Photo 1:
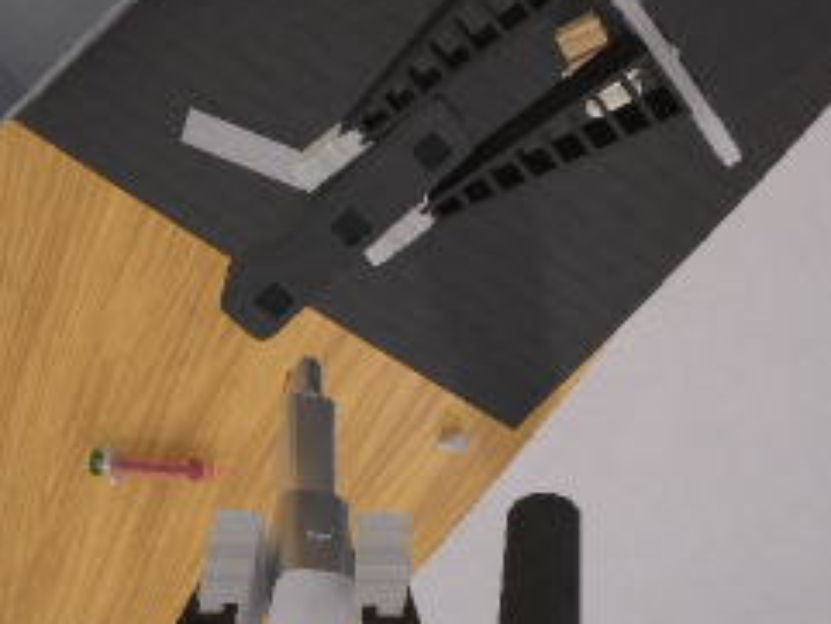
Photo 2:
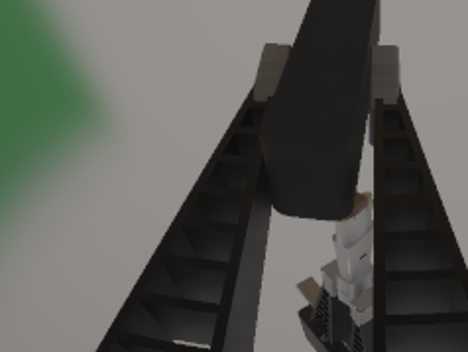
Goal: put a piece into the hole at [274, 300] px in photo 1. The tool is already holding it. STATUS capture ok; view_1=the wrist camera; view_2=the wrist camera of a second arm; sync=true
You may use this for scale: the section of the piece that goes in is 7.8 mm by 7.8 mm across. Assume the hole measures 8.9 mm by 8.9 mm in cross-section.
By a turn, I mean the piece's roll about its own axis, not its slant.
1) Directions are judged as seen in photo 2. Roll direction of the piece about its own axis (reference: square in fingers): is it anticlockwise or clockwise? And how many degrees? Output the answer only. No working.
anticlockwise, 13°
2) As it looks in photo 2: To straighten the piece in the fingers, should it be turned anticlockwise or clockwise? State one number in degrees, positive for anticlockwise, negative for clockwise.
-13
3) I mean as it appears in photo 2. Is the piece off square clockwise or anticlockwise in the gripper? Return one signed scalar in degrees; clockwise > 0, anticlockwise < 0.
-13
